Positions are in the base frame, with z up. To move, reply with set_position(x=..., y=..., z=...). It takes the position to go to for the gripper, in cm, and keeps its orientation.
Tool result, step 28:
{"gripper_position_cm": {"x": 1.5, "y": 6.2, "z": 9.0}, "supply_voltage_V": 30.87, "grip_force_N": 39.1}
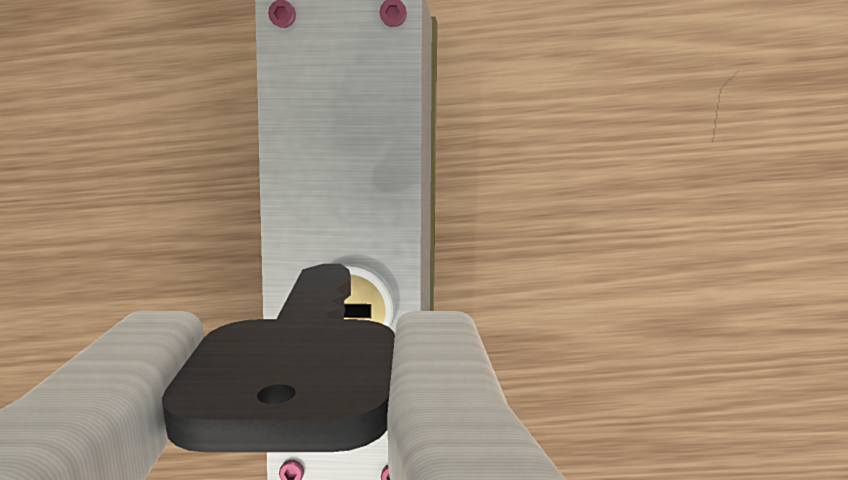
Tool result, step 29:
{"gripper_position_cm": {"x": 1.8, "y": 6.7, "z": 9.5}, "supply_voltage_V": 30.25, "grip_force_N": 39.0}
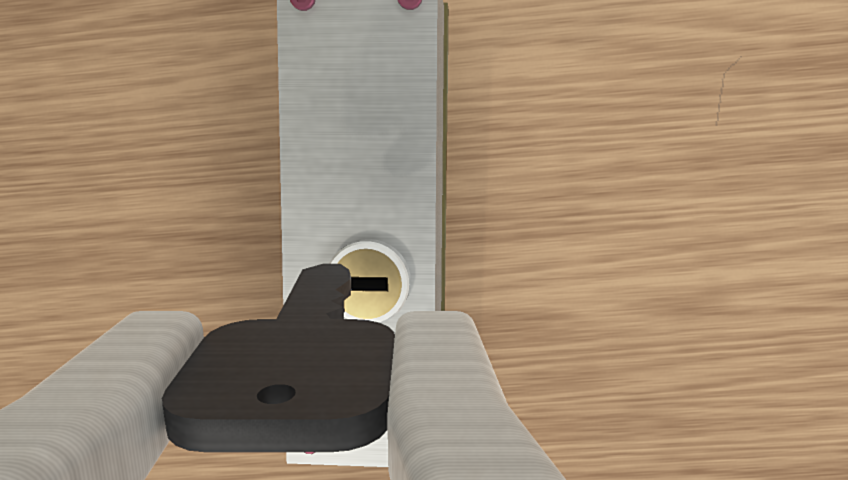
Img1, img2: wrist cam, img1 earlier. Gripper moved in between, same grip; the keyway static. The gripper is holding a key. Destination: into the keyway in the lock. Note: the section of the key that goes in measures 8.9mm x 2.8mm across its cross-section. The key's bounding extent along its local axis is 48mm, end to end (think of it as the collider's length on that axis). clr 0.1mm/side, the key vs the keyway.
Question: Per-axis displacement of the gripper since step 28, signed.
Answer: {"x": 0.3, "y": 0.5, "z": 0.5}

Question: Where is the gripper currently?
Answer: {"x": 1.8, "y": 6.7, "z": 9.5}
